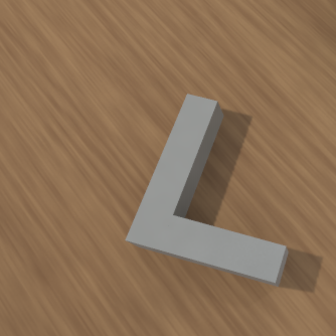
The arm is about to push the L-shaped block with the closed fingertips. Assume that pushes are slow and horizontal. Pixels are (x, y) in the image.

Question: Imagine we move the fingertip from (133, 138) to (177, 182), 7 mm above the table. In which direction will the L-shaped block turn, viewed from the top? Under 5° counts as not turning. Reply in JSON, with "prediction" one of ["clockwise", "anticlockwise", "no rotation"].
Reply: {"prediction": "no rotation"}
